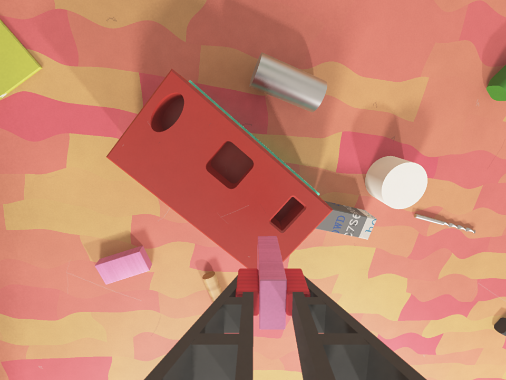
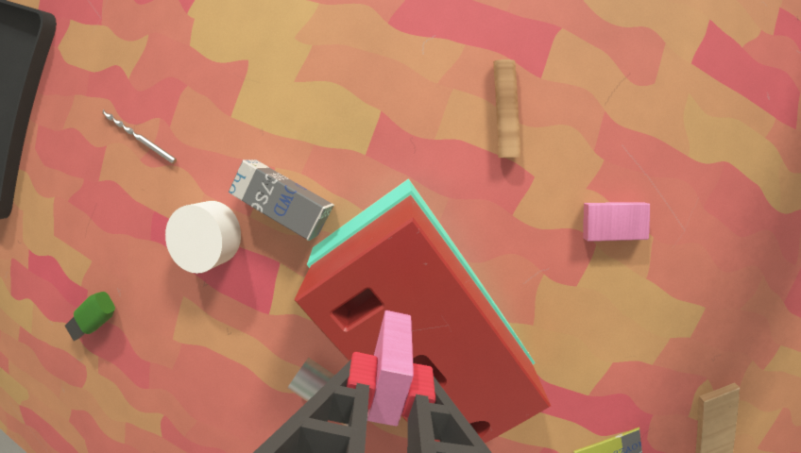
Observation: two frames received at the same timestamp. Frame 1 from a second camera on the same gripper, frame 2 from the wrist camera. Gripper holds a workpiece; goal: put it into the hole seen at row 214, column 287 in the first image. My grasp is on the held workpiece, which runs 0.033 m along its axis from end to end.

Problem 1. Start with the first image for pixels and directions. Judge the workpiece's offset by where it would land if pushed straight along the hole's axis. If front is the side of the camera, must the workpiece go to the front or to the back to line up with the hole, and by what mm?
To the front, 6 mm.

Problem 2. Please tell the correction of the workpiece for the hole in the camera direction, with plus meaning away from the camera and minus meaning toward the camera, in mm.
-6 mm

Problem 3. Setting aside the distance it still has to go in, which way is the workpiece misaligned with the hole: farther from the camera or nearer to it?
Farther

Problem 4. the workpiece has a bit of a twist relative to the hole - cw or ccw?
ccw

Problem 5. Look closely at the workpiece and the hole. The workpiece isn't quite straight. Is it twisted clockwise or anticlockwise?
anticlockwise

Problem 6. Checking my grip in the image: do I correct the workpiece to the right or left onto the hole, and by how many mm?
Right, 14 mm

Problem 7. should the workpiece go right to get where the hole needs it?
yes

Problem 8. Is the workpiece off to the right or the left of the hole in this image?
The left
